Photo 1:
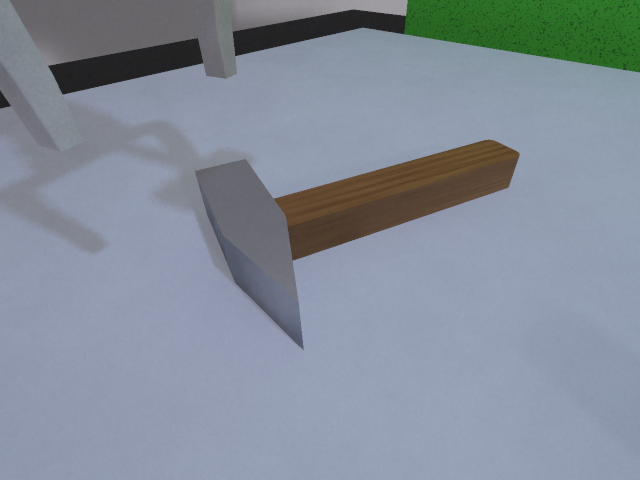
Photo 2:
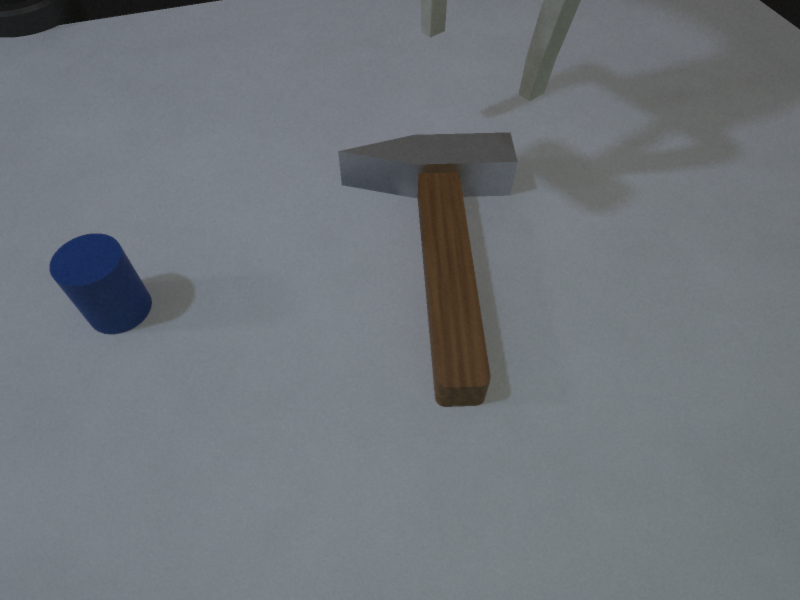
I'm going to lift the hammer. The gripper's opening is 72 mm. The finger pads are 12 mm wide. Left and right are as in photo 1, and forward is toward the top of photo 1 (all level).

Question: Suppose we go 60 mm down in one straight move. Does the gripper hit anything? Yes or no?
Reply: Yes
